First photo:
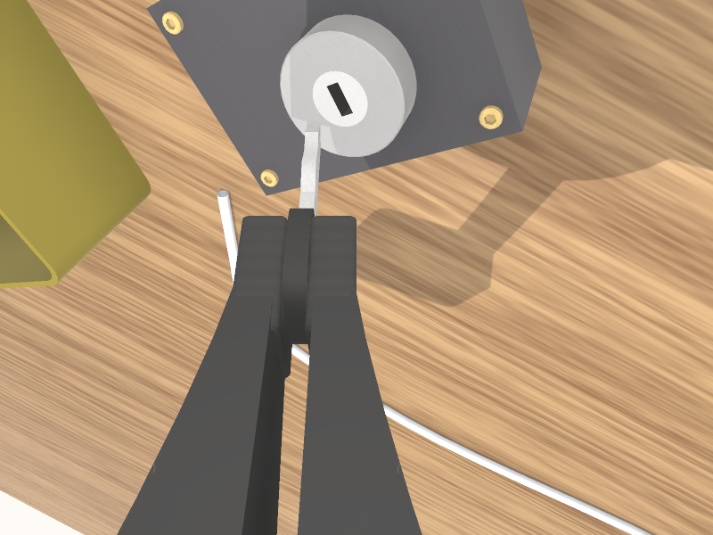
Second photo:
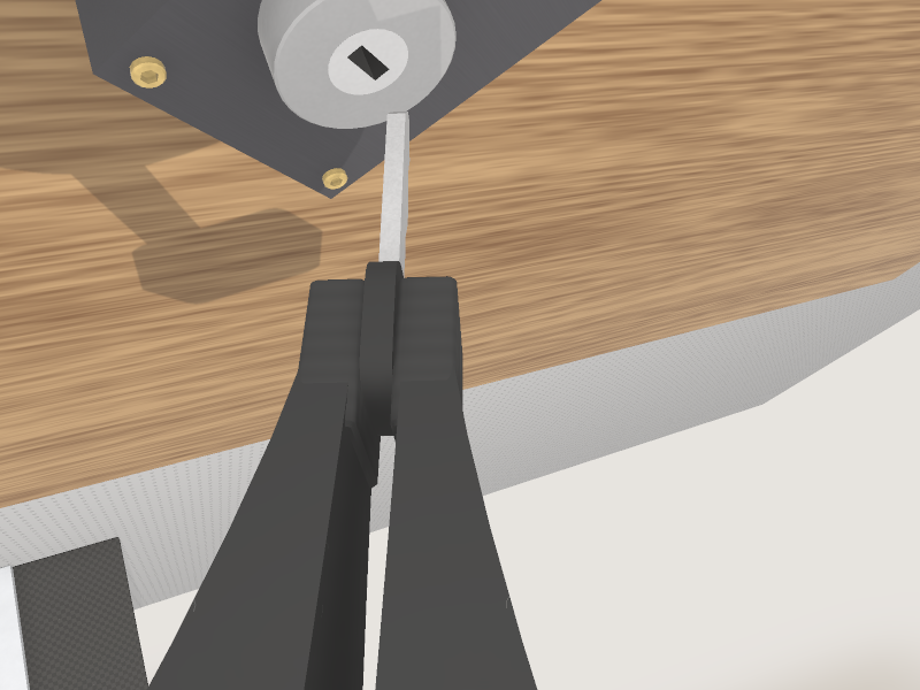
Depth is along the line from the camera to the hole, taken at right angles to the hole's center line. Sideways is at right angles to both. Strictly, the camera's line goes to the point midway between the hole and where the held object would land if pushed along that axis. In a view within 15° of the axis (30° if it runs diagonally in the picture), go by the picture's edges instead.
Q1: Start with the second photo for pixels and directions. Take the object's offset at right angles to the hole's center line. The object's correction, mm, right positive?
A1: -1.2 mm
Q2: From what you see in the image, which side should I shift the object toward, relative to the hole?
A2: The left
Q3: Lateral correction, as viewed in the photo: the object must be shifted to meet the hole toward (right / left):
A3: Left
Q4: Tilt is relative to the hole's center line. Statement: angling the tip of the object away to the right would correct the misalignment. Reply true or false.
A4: false
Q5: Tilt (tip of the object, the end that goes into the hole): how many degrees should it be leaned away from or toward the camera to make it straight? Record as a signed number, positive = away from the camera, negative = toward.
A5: -10°
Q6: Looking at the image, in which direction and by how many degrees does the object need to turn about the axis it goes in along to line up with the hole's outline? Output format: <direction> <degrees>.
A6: counterclockwise 29
